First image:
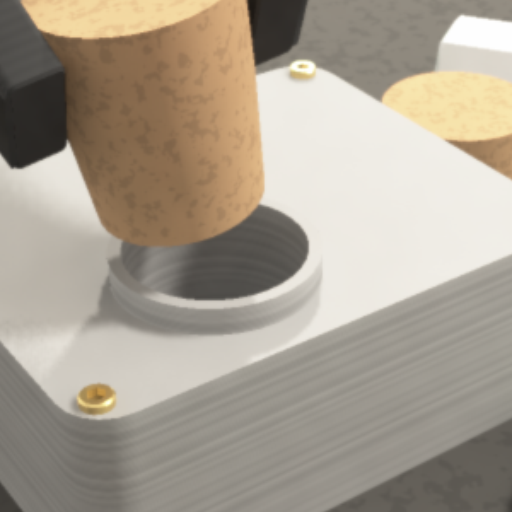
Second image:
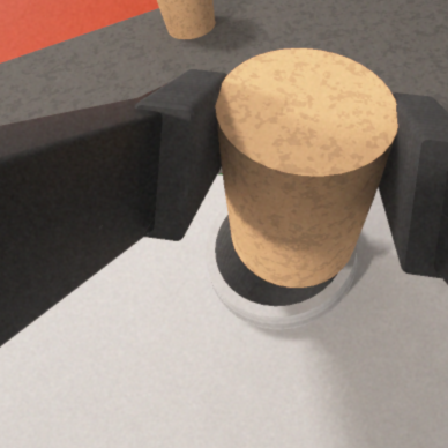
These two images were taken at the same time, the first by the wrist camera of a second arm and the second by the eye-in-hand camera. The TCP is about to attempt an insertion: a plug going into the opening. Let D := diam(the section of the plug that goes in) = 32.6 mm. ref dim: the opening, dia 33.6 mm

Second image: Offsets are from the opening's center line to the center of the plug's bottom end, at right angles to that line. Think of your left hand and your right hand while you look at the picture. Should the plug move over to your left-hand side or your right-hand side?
It should move over to the left-hand side.

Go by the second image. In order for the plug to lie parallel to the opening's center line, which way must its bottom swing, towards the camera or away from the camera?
towards

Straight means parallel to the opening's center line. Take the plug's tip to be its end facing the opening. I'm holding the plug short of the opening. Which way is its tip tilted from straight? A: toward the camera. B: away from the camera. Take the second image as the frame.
B

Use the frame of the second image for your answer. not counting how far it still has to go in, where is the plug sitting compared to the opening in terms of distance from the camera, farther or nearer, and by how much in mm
nearer, 4.1 mm

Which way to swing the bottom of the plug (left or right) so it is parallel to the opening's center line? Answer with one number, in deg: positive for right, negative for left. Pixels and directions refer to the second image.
8

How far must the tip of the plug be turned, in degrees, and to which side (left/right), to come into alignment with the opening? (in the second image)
8 degrees, right
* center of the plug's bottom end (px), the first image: (181, 195)
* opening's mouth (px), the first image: (215, 246)
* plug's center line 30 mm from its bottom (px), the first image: (144, 38)
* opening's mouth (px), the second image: (280, 240)
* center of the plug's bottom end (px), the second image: (293, 226)
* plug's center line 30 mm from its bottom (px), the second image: (303, 137)
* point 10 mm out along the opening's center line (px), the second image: (276, 215)
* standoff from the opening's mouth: 10.4 mm
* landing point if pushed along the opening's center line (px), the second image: (297, 252)
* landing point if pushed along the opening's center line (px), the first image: (184, 246)

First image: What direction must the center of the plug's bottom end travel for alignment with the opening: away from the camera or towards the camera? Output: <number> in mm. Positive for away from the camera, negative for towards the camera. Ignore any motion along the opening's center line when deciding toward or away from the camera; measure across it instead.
-0.6

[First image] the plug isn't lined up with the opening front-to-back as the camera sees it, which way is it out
back, away from the camera

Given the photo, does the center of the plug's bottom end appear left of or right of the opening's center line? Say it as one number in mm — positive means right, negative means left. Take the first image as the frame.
-5.4
